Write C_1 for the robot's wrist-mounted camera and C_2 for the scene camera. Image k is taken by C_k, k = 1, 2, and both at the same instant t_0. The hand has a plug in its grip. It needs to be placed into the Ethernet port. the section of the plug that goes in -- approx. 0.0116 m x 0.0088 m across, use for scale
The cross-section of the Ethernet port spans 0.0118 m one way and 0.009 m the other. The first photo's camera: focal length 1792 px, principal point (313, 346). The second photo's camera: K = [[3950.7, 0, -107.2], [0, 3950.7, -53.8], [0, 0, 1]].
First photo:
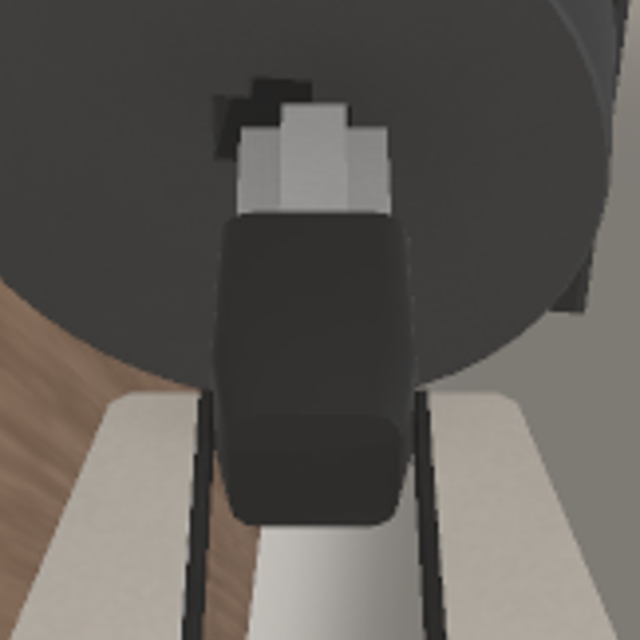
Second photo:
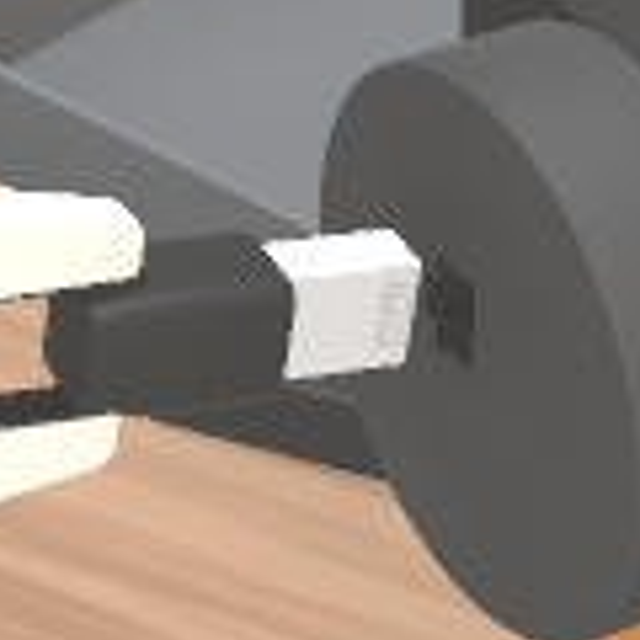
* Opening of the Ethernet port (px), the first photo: (281, 133)
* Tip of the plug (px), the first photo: (313, 160)
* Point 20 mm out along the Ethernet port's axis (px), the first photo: (240, 293)
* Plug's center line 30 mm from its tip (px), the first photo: (313, 412)
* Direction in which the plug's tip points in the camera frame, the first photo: [0.00, -0.65, 0.76]
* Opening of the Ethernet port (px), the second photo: (454, 319)
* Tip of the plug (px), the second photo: (399, 295)
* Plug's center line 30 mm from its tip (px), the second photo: (123, 331)
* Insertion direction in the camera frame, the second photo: [0.91, -0.24, 0.34]
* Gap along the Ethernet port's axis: 5.4 mm
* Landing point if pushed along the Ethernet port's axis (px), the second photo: (446, 281)
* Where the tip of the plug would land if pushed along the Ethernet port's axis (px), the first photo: (322, 120)

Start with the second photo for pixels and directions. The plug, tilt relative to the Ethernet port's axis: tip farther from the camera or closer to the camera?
Farther

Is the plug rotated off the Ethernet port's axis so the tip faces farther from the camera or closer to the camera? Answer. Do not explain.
Farther

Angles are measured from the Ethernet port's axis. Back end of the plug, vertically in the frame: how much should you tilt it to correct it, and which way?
9°, down

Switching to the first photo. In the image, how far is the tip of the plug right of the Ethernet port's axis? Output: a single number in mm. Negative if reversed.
3.1

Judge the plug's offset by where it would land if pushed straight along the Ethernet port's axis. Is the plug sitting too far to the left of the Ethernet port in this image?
No
